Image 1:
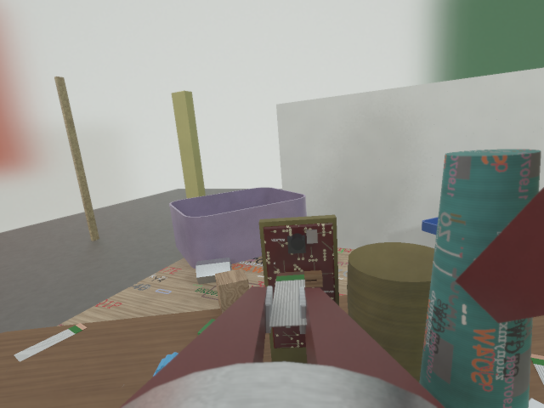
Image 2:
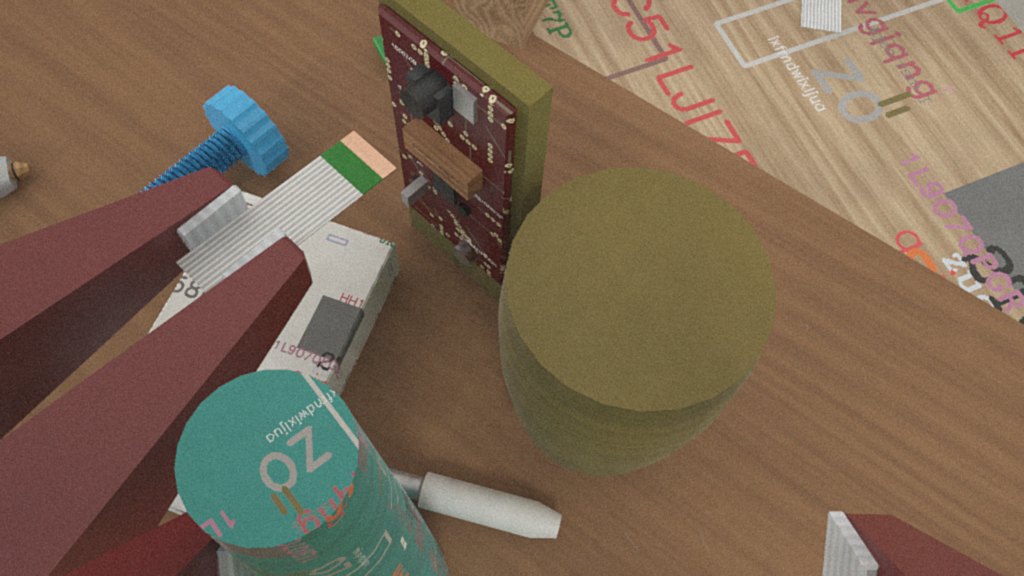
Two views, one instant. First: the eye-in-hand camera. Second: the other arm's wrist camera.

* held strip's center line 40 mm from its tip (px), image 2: (232, 257)
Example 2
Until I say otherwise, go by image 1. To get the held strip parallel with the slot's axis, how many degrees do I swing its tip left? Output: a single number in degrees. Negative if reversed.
1
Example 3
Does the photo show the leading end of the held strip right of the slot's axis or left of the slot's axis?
left
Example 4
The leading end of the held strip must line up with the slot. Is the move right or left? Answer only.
right
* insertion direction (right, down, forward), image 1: [0.05, -0.23, 0.97]
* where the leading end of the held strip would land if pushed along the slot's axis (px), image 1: (290, 263)
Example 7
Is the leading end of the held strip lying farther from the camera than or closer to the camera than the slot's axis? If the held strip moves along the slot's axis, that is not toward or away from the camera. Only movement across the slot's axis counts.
closer
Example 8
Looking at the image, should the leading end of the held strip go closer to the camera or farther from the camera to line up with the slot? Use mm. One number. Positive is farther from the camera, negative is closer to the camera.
11.2
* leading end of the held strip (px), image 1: (290, 272)
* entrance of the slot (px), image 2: (435, 164)
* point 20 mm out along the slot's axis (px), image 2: (373, 215)
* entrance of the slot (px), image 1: (303, 281)
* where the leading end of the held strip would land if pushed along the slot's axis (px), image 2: (412, 120)
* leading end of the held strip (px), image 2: (375, 149)
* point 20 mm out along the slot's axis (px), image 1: (305, 298)
